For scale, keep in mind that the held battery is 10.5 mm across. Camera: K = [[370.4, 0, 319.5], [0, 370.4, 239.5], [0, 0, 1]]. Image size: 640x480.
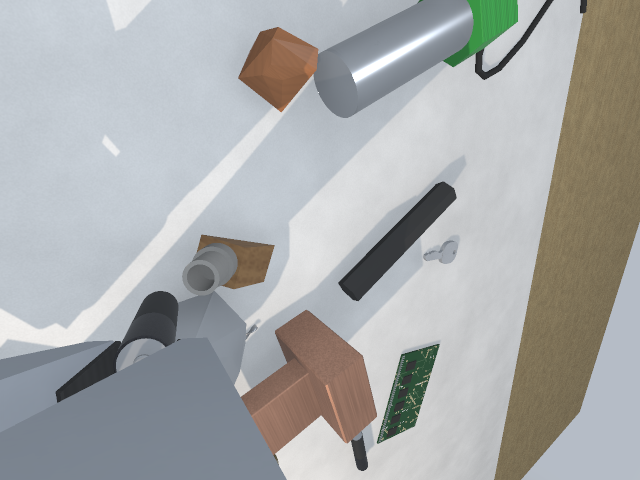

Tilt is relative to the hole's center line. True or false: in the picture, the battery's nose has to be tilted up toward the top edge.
True

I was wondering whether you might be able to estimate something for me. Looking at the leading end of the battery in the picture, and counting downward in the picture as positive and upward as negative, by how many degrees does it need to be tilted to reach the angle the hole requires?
-6°

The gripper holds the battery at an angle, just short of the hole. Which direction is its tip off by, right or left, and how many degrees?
Left, 19 degrees

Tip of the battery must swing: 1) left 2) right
2

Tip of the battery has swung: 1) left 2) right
1

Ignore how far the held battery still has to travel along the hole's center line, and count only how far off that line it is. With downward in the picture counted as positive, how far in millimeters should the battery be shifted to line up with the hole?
+2.3 mm

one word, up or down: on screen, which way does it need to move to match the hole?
down
